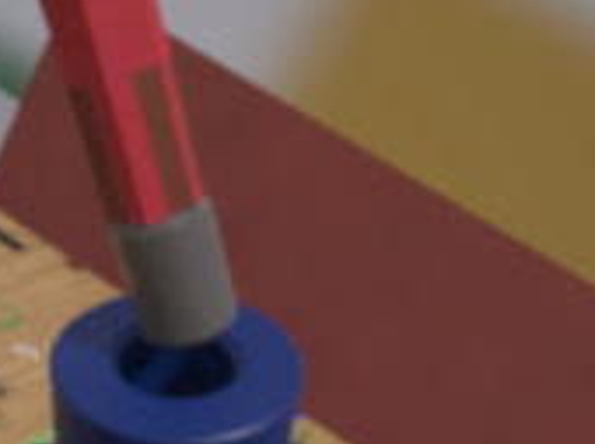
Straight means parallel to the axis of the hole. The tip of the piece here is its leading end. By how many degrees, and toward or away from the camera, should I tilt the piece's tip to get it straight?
7 degrees, away from the camera.
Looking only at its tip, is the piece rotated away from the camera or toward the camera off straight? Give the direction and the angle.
Toward the camera, 7°
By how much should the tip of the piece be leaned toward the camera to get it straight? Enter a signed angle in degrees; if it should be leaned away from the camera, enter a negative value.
-7°
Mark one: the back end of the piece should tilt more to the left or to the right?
right
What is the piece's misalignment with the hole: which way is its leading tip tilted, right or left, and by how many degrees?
Right, 18 degrees
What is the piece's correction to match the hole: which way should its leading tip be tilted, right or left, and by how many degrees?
Left, 18 degrees
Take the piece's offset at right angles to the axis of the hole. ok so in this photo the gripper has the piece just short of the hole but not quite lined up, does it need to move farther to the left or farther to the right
farther to the left
